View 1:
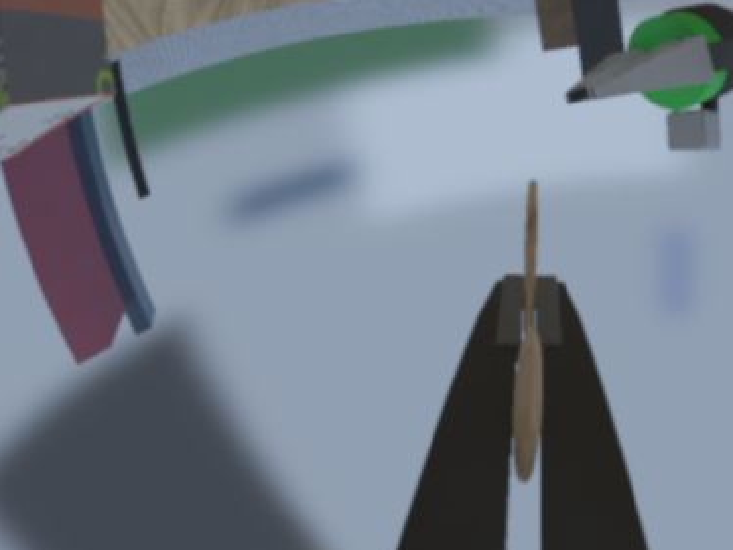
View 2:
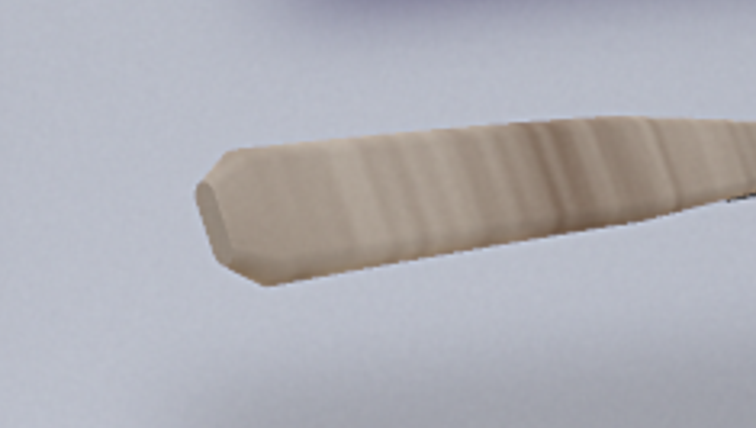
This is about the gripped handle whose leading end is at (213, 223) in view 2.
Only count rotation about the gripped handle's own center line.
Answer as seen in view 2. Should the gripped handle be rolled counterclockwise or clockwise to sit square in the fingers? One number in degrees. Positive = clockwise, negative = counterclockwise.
4.6

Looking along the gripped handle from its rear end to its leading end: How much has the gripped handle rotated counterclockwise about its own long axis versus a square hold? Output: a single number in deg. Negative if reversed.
-4.6
